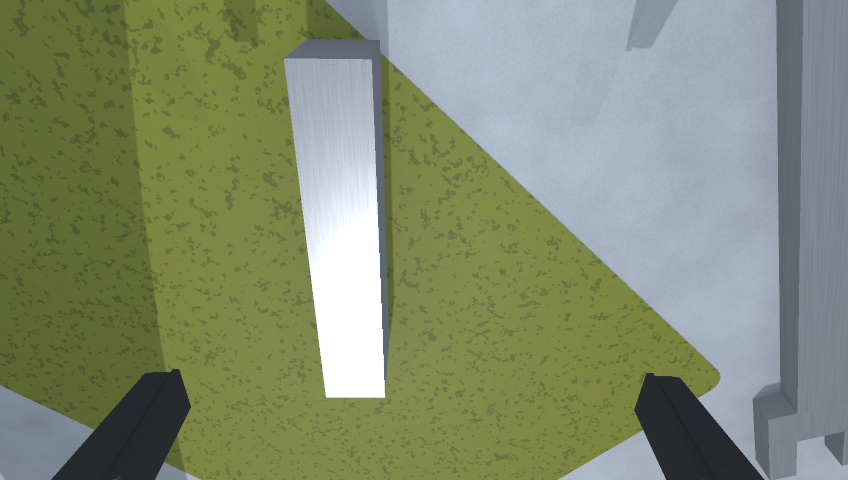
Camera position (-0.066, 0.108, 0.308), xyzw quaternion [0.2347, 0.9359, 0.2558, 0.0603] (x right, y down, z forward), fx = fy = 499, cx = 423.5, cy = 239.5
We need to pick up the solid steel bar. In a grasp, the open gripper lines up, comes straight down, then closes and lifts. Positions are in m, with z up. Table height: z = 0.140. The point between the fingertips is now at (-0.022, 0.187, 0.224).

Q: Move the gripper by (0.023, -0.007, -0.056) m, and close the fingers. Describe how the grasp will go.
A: It's held firmly, and lifts cleanly.

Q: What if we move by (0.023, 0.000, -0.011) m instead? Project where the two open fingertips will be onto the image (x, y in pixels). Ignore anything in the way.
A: (138, 384) and (541, 387)

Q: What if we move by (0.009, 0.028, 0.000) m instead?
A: (231, 464) and (634, 467)

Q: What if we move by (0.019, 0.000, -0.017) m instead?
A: (158, 362) and (548, 366)

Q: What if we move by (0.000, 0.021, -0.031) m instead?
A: (274, 354) and (620, 357)

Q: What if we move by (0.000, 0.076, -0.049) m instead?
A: (370, 412) and (645, 414)
